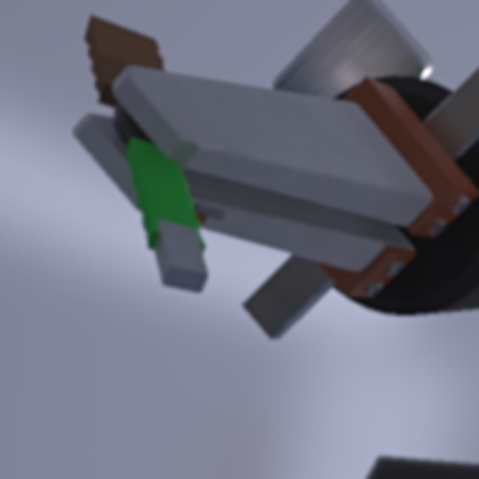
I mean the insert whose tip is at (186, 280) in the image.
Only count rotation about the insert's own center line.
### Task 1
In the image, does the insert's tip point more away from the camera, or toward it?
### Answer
toward

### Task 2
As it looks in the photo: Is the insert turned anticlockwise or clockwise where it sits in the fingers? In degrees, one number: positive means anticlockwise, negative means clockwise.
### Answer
19

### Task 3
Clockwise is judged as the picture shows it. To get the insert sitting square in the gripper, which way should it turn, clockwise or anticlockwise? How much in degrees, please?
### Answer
clockwise, 19°
